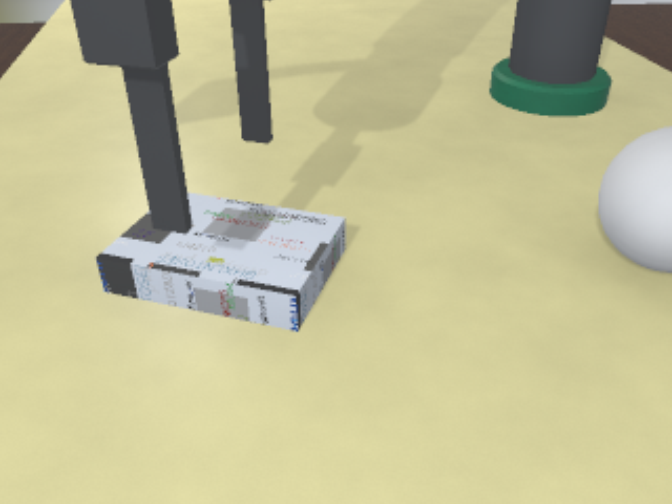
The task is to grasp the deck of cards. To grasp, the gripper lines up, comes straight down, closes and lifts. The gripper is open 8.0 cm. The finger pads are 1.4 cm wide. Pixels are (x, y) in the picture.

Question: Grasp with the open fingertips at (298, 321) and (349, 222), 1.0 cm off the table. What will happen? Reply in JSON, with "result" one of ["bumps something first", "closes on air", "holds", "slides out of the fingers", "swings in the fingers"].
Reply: {"result": "holds"}
